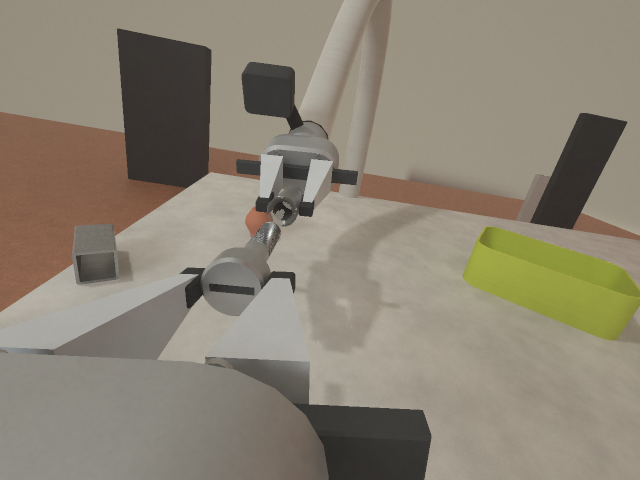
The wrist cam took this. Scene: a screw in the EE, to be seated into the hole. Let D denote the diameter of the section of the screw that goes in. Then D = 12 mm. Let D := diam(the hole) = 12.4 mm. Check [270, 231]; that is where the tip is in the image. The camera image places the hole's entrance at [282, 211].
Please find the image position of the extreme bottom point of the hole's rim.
[282, 221]
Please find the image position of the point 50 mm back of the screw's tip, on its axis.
[245, 268]
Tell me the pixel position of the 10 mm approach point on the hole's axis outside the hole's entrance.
[279, 215]
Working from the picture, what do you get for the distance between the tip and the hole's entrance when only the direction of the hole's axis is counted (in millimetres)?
28.6 mm
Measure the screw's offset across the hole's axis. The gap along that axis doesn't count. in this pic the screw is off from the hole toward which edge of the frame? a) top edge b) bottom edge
b
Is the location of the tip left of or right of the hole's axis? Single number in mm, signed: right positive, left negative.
-1.7
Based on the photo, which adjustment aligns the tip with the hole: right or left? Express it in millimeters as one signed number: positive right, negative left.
1.7
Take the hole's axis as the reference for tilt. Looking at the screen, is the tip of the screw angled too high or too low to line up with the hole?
Too high
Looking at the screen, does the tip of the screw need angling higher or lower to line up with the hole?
Lower
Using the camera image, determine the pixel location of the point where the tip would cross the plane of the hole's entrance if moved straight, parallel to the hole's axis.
[279, 219]
